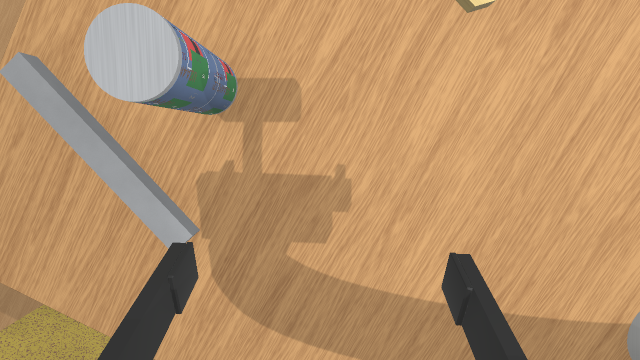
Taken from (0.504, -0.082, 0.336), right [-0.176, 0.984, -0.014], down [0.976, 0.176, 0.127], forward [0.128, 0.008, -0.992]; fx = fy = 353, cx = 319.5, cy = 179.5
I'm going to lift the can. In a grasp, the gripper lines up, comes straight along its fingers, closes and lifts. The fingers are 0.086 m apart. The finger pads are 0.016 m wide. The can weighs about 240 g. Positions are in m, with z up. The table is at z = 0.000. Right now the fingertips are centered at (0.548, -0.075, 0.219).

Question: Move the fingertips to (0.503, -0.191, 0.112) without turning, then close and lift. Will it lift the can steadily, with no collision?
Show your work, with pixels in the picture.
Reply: Open fingertips: (85, 99) and (222, 104)
Their height above the table: 0.112 m
Way in: clear.
The fingers overlap it by 0.021 m from their tips.
They meet a corner or a slope.
That's too steep for friction to hold.
Answer: No.
